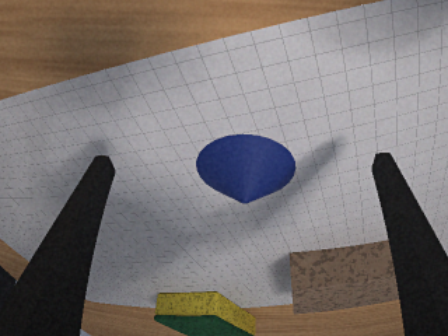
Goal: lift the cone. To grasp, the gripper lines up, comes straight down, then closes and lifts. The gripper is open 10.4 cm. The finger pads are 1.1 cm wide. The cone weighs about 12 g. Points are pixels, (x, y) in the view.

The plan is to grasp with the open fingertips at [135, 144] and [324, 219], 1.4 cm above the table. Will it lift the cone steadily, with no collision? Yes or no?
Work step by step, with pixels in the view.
Way in: clear.
The fingers overlap it by 0.6 cm from their tips.
They meet a corner or a slope.
That's too steep for friction to hold.
Answer: No
